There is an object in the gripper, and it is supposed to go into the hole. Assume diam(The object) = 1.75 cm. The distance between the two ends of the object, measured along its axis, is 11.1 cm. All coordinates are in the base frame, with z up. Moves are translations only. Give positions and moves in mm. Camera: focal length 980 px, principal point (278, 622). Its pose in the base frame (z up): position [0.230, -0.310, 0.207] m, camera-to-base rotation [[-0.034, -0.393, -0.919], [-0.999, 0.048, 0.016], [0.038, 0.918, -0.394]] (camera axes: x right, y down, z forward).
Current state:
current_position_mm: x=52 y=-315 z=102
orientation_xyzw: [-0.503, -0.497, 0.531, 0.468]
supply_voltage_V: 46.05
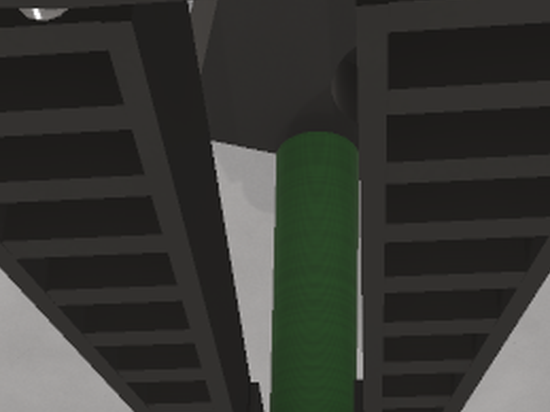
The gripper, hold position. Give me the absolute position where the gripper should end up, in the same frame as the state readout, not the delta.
x=52 y=-315 z=102
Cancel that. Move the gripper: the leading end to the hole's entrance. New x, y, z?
x=66 y=-328 z=98
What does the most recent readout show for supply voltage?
46.05 V
